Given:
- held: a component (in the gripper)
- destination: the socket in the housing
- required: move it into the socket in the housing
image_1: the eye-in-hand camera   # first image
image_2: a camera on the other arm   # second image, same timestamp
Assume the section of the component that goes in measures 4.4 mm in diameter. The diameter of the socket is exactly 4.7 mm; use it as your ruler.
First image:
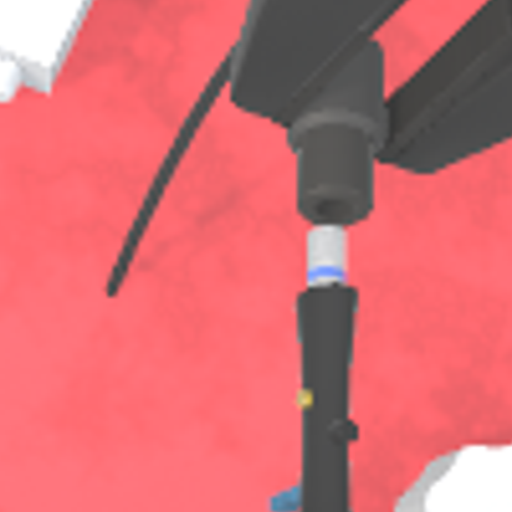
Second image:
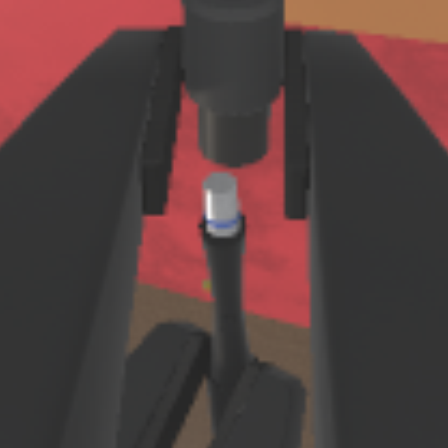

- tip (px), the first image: (327, 234)
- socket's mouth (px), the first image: (334, 209)
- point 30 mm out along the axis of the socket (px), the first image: (329, 449)
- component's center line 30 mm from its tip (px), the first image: (325, 488)
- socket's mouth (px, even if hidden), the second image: (234, 147)
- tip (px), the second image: (219, 182)
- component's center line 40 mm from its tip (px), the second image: (232, 364)
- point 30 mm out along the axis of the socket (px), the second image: (235, 301)
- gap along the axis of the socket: 5 mm
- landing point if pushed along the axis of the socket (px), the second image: (219, 154)
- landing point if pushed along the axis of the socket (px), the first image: (328, 199)
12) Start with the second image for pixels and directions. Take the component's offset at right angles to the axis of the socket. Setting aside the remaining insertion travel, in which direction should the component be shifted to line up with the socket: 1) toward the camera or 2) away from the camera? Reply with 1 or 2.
2
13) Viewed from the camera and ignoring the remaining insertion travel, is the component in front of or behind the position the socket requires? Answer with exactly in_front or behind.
in_front
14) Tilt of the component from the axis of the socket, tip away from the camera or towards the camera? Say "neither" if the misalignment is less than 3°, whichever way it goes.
neither
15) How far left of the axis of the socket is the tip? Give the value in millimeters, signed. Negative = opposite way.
2
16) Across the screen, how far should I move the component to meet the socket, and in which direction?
2 mm to the right
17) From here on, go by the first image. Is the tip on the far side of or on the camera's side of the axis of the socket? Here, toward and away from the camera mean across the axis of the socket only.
camera's side
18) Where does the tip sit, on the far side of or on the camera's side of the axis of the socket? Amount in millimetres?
camera's side, 2 mm
